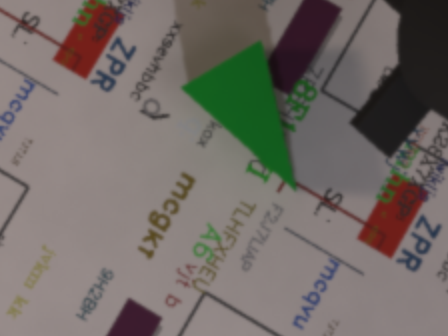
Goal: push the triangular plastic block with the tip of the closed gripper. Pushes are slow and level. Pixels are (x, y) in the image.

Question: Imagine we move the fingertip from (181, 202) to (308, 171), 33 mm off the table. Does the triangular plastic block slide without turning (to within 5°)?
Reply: No
